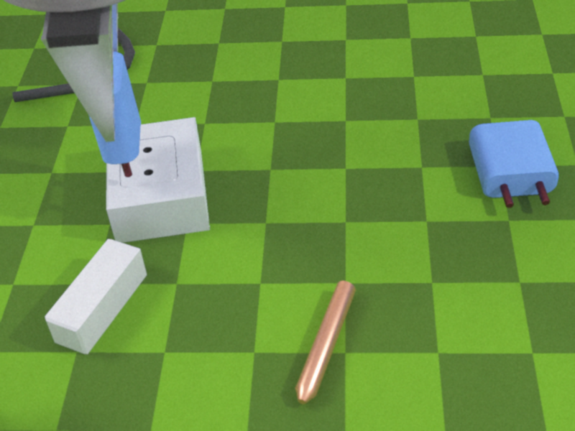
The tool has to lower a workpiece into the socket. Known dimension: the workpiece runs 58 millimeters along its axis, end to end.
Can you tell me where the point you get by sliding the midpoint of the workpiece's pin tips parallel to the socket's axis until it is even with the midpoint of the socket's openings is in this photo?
(131, 173)
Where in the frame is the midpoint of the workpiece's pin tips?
(129, 164)
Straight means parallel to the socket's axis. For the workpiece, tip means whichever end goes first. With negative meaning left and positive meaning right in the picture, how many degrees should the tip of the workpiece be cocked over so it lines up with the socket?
-2°
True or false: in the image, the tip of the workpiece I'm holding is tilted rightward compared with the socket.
True
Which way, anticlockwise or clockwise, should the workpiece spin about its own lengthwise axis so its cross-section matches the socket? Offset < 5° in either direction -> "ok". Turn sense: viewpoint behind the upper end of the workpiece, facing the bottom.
ok
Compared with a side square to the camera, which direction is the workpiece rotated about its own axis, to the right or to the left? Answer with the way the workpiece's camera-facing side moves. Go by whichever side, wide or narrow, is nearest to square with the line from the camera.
left
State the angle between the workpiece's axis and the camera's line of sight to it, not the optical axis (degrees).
53
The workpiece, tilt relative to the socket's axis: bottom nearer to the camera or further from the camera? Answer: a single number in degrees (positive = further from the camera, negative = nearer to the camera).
-3
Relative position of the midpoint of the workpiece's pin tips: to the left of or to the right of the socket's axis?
left
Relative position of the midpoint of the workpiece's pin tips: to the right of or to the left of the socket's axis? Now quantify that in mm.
10 mm left
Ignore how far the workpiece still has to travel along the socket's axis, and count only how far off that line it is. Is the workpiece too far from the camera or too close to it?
Too close to the camera, by 7 mm.
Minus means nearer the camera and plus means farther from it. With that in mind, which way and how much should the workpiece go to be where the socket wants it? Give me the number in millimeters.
+7 mm
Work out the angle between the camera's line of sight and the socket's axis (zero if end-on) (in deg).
50
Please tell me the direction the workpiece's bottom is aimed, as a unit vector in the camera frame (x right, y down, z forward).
[0.11, 0.73, 0.67]
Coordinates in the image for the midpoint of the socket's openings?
(148, 160)
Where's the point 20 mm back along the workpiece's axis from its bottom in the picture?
(120, 134)
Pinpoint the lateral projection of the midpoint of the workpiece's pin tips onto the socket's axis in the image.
(145, 151)
